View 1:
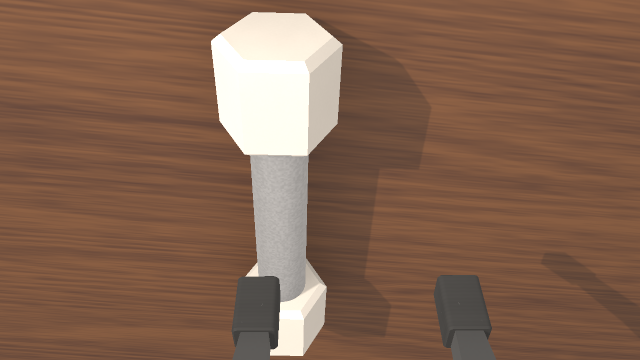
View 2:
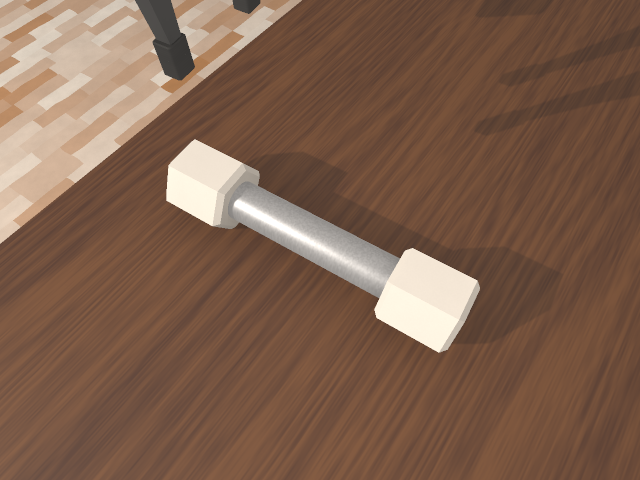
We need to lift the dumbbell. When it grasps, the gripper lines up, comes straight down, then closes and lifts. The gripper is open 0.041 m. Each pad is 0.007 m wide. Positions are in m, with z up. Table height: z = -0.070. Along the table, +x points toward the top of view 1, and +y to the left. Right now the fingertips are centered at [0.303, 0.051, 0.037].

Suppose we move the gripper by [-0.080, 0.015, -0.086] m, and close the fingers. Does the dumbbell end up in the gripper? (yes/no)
no

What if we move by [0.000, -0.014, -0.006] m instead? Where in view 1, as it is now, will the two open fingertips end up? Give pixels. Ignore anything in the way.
[331, 268] and [481, 267]

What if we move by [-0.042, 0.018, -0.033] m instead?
[240, 282] and [354, 281]

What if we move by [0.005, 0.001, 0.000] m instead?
[275, 274] and [433, 273]

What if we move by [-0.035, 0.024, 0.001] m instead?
[207, 359] and [341, 358]
